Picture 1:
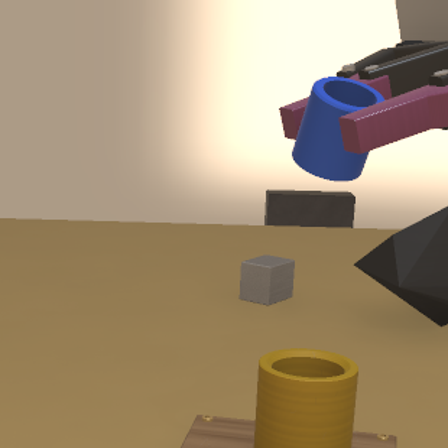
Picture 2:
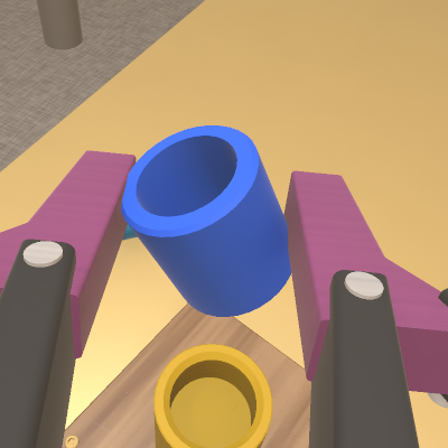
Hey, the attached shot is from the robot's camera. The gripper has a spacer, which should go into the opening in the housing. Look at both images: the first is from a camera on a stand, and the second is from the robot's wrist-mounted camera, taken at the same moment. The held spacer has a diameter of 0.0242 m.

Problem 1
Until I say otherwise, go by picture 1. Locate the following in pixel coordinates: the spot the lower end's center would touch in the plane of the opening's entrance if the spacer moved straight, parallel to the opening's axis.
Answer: x=311, y=364
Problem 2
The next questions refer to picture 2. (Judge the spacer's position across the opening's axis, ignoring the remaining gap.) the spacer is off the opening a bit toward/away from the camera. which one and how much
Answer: toward, 0.8 mm
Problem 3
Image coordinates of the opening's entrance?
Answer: x=213, y=399
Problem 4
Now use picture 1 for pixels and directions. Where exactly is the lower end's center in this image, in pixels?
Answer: x=326, y=161
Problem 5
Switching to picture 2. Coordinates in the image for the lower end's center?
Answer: x=234, y=260
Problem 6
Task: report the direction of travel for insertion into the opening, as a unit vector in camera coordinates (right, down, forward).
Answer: [-0.07, 0.69, 0.72]
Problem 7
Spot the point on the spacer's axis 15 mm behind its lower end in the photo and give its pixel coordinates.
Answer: x=207, y=212
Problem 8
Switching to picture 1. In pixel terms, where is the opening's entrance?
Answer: x=308, y=363
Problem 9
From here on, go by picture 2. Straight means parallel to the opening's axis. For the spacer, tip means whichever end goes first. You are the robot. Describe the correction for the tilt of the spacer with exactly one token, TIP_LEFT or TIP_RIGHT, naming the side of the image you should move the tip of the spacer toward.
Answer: TIP_LEFT
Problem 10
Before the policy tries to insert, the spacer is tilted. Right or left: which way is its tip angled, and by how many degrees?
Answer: Right, 24 degrees
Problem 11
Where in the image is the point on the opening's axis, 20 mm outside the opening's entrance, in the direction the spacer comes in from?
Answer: x=218, y=370
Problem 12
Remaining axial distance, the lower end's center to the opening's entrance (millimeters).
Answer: 71.7 mm
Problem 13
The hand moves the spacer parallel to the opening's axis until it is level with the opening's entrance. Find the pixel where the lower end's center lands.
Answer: x=210, y=401
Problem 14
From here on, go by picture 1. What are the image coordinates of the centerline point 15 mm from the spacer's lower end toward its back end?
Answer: x=340, y=121
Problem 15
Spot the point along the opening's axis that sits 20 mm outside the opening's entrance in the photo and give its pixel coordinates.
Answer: x=312, y=309
